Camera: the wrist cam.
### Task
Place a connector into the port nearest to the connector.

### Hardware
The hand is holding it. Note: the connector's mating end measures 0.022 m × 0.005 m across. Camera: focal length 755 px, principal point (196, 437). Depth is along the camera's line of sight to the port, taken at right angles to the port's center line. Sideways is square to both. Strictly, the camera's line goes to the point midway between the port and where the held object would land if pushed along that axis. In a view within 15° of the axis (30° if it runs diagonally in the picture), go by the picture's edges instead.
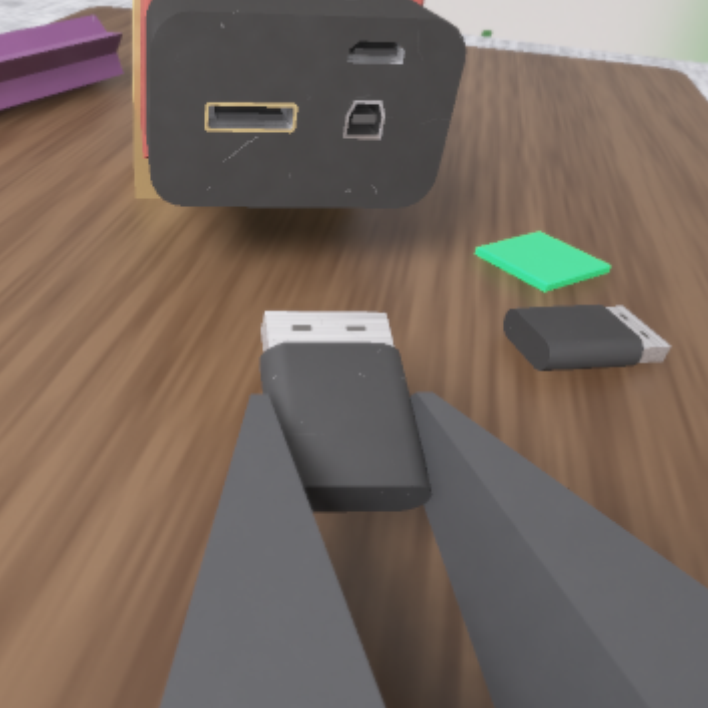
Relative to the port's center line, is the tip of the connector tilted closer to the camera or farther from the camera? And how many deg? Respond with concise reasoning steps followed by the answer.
Tip at (322, 320)
30 mm back along its center line: (348, 464)
If it were straight, that would be at (365, 422)
The difference has a component of 40.0 px farther from the camera
At about 4.77 px/mm, that's 40.0 / 4.77 = 8.4 mm
Its tail end leans asin(8.4 / 30) = 16° that way, so its tip points closer to the camera
So: Closer, 16°

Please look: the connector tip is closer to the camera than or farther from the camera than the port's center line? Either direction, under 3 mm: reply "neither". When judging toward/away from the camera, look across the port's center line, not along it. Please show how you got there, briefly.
Tip at (322, 320), port at (250, 117)
Gap along the axis ≈ 87.7 mm
Pushed straight in, it lands at (253, 154)
Its miss has a component of 33.9 px farther from the camera
Scale that way ≈ 3.73 px/mm
Offset = 33.9 / 3.73 = 9.1 mm
So: Farther

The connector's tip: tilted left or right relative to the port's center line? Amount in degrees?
Right, 10°

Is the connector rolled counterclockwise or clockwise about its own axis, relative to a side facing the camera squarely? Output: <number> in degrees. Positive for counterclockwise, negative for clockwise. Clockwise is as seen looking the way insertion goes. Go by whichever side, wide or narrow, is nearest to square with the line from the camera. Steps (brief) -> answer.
Across its tip, its midline runs from (262, 319) to (382, 320)
Square to the camera, that would run from (262, 332) to (384, 307)
So it's rolled about 19° clockwise
So: -19

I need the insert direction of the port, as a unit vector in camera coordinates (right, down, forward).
[-0.08, -0.63, 0.77]
